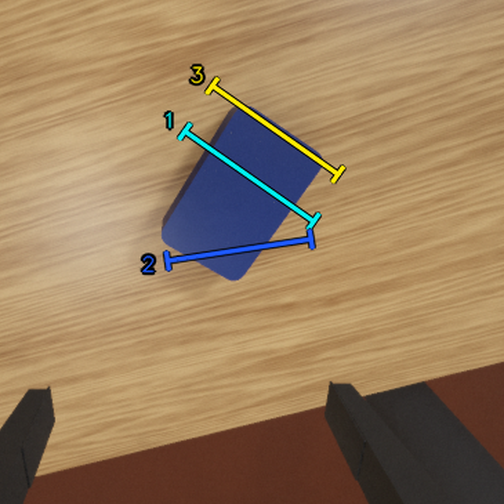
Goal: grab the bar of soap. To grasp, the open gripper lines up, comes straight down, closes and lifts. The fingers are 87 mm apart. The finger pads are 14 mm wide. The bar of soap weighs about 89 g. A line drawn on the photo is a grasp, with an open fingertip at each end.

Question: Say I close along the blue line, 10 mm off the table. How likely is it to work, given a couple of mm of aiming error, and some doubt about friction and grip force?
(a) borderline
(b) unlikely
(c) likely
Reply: b
